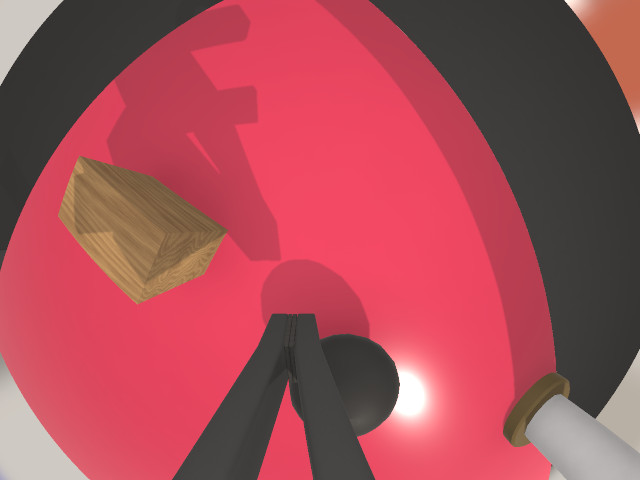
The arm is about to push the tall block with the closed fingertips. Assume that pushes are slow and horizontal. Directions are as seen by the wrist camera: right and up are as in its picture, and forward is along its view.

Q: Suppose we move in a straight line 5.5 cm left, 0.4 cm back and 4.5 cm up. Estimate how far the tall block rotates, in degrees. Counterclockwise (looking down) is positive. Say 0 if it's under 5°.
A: 14
